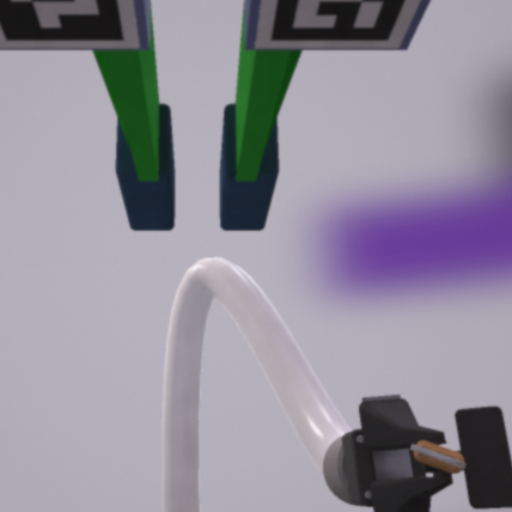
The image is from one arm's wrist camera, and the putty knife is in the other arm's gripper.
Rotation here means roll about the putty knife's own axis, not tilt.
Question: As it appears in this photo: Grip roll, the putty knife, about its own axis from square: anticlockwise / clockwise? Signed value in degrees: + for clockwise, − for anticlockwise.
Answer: 26
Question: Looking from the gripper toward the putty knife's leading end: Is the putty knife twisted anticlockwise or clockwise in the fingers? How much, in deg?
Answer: 26° anticlockwise
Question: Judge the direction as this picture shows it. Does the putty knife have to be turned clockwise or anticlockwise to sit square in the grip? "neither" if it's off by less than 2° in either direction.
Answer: anticlockwise
